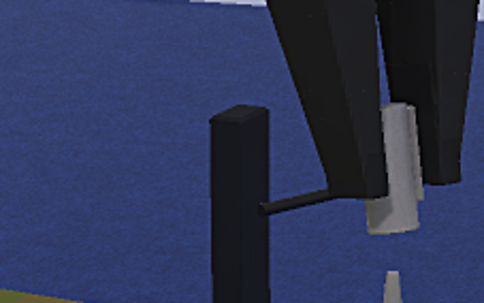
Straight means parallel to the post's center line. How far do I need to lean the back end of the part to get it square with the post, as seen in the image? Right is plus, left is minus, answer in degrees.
7°
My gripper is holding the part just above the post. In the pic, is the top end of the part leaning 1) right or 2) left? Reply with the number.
2
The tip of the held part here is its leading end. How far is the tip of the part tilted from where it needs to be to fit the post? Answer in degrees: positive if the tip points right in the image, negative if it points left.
+7°
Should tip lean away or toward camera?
away
